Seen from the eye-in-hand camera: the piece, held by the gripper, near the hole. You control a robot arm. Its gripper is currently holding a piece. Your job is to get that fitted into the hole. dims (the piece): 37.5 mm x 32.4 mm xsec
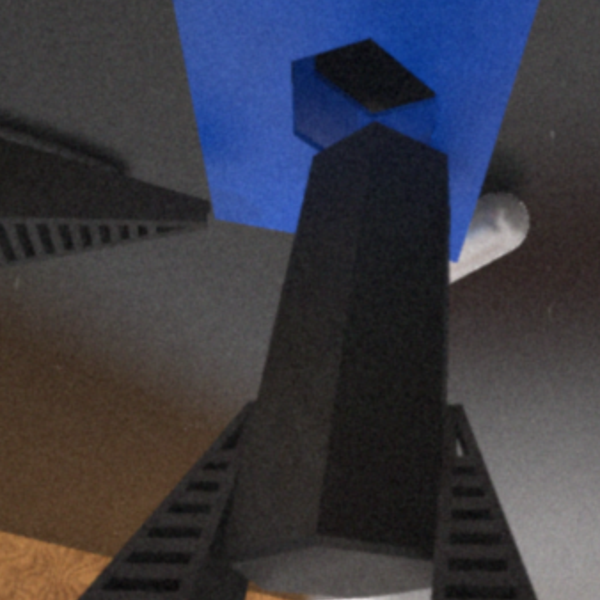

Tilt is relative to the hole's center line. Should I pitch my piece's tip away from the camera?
No.

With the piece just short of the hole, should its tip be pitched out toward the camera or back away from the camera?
Out toward the camera

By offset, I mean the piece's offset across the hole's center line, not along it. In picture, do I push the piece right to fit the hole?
No

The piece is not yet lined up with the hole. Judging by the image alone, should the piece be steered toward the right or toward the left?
Toward the left

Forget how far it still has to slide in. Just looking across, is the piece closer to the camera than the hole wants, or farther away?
farther away

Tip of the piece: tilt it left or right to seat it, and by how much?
Right by 2.1°

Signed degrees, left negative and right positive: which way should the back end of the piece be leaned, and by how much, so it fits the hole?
-2.1°

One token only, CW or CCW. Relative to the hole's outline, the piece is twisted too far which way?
CCW

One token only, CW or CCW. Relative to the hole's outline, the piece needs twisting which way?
CW
